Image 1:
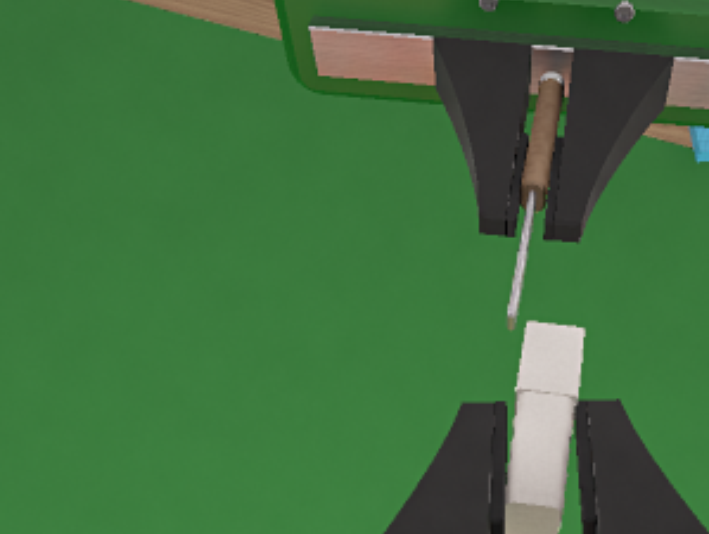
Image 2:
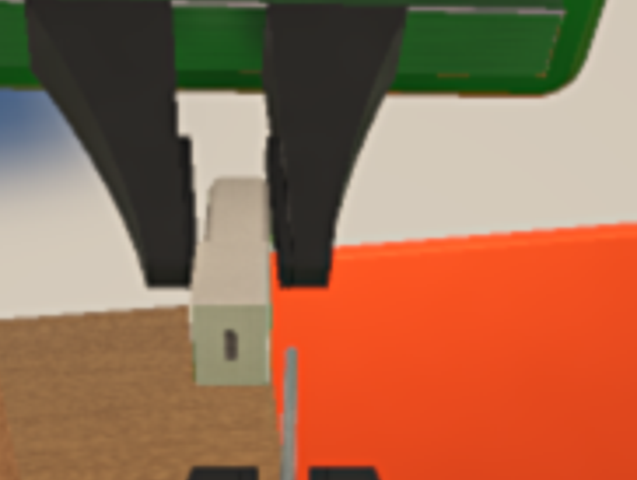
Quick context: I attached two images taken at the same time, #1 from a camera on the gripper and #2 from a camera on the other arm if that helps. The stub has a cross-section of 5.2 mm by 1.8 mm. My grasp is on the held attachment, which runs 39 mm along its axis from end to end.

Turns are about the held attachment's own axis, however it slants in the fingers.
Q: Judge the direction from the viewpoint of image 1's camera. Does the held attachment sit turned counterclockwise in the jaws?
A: No
